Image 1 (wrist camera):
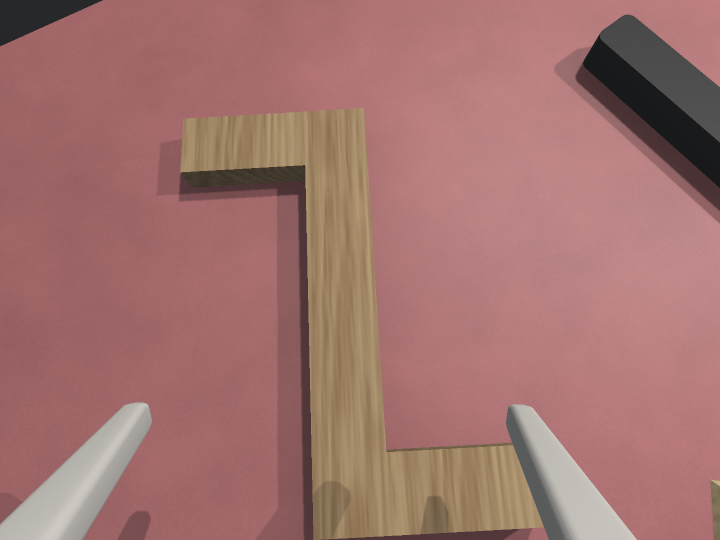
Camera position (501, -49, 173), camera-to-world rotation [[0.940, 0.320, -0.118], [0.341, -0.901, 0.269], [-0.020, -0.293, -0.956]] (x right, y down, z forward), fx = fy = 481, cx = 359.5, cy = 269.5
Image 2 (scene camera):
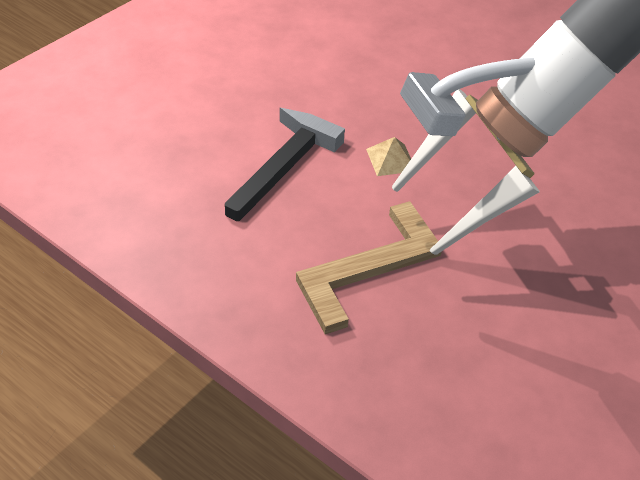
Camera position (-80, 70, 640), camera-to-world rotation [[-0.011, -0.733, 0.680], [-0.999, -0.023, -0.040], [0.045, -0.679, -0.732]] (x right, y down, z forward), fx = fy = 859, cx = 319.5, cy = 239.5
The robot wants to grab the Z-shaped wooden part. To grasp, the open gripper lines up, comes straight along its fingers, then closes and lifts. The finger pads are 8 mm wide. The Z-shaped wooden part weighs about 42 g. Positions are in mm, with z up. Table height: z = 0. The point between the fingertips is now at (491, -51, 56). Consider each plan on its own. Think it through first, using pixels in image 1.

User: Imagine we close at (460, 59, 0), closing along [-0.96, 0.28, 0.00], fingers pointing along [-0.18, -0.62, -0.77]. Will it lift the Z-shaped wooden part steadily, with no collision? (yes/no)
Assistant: Open fingertips: (286, 77) and (448, 178)
Their height above the table: 0 mm
Way in: a finger hits the table at (288, 71).
Answer: no

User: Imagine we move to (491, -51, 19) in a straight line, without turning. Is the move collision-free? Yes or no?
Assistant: Path of the gripper's tip: (327, 414) to (337, 415)
Height above the table: 56 mm to 19 mm
Nothing is in the way.
Answer: Yes

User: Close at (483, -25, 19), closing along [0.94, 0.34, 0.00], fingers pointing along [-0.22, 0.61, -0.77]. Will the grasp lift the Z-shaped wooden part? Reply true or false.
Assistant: Open fingertips: (214, 324) and (471, 325)
Their height above the table: 19 mm
Way in: clear.
Between the pads: nothing. They close 6 mm short of it.
Answer: false

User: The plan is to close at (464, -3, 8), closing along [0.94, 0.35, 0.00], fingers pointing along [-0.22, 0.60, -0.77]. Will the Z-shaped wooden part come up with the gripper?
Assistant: Open fingertips: (202, 257) and (431, 254)
Their height above the table: 8 mm
Way in: clear.
The fingers overlap it by 10 mm from their tips.
Width at the pads: 23 mm
Once gripped, the pads press on it about 5° from head-on.
Weight: about 42 g
Center of mass: (343, 299)
The pads can hold that.
Answer: Yes.

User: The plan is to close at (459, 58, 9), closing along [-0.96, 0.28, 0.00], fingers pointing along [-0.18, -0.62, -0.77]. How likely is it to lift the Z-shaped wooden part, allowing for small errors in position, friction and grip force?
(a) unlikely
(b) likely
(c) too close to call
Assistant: Open fingertips: (278, 64) and (448, 169)
Their height above the table: 9 mm
Way in: clear.
The fingers overlap it by 3 mm from their tips.
They meet a corner or a slope.
That's too steep for friction to hold.
Answer: a
